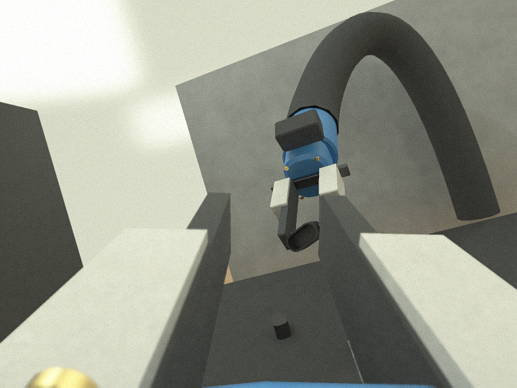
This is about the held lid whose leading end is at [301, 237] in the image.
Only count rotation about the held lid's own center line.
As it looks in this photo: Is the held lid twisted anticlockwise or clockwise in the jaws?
Anticlockwise
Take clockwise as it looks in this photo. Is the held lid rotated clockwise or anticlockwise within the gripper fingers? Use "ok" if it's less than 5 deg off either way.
Anticlockwise
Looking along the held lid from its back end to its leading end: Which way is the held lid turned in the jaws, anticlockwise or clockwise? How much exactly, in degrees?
22 deg clockwise
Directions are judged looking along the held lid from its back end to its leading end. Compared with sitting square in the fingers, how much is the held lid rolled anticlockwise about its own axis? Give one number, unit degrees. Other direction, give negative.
-22
